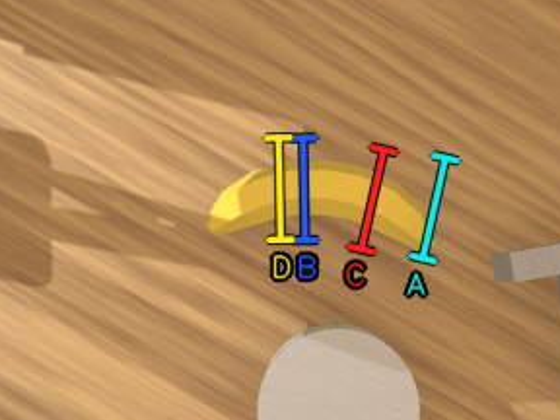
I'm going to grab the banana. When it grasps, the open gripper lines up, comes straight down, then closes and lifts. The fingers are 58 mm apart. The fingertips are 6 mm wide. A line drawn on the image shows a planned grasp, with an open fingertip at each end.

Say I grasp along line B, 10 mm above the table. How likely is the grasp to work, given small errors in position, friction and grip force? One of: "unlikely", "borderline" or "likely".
likely
